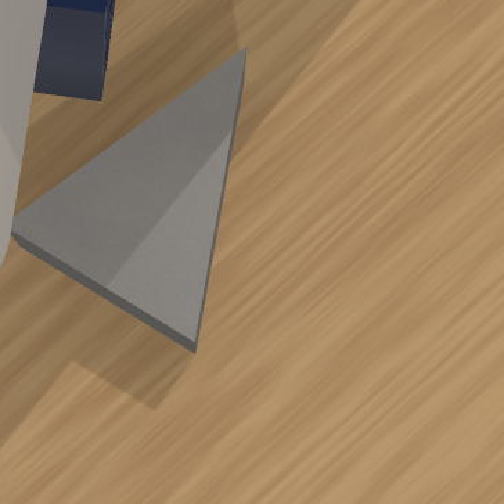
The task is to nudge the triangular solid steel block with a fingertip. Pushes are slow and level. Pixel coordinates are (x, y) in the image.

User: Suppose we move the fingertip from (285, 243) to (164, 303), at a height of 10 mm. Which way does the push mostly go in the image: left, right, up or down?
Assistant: left

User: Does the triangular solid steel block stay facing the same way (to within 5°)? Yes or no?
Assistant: No
